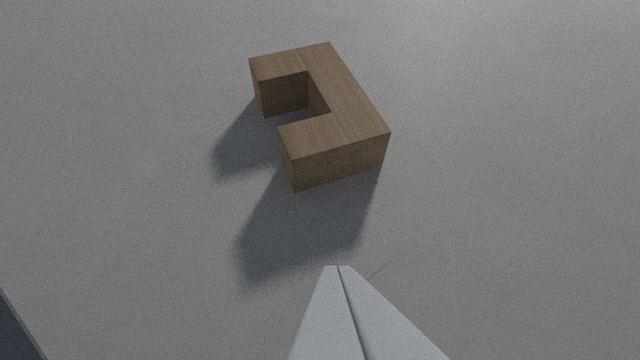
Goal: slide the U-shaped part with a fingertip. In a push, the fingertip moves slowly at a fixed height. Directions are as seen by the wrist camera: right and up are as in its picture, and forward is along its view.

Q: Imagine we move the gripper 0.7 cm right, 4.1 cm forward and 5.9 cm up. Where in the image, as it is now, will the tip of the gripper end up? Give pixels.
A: (346, 149)

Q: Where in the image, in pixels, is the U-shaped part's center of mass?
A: (319, 109)

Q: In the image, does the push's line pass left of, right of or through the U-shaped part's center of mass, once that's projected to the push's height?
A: Right of it

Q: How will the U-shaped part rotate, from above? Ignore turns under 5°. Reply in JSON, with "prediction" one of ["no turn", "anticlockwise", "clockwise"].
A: {"prediction": "anticlockwise"}

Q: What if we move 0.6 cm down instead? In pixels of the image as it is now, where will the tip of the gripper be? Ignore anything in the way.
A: (336, 299)
